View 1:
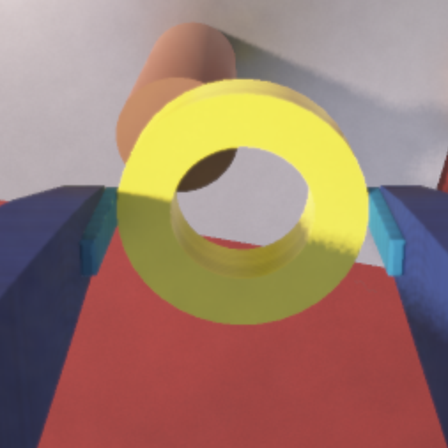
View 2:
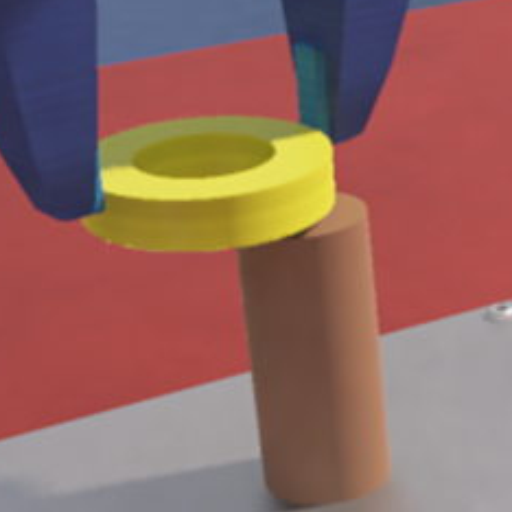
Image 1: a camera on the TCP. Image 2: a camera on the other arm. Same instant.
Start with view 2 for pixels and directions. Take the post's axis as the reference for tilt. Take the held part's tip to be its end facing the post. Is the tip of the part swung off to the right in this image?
No.
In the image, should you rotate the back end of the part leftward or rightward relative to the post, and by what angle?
Leftward, 2°
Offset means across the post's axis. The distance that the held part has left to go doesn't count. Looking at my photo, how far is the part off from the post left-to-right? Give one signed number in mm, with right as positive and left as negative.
-13.6 mm
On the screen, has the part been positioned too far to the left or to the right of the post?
It has been positioned too far to the left.
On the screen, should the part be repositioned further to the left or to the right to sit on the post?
It should be repositioned further to the right.
